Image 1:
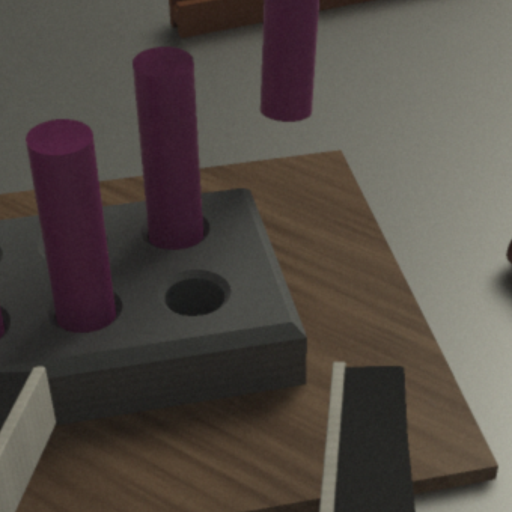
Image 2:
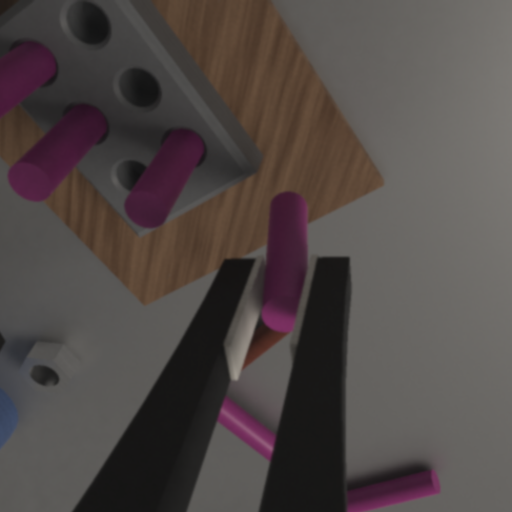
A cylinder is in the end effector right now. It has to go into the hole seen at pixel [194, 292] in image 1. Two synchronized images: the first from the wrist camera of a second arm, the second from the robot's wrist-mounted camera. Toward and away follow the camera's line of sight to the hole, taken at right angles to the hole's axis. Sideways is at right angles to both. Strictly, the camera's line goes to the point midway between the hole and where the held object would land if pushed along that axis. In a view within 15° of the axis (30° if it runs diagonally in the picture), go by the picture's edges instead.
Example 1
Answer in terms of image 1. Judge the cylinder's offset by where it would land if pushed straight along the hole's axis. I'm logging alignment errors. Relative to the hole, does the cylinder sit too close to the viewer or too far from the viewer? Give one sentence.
It sits too far from the viewer.
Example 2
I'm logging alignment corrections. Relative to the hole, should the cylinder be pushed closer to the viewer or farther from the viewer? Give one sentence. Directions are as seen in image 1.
It should be pushed closer to the viewer.
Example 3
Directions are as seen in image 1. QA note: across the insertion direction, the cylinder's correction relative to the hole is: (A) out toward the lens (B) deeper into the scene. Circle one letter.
A
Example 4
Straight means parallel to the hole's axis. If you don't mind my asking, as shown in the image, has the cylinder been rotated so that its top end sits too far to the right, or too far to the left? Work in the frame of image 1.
Its top end sits 3° too far to the right.
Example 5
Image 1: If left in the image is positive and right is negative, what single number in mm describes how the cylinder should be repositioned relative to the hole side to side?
+16 mm
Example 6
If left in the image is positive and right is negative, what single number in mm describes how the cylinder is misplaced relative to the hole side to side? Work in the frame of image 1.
-16 mm
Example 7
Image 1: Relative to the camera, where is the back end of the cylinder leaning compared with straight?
Away from the camera
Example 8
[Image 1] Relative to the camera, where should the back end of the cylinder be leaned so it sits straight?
Toward the camera
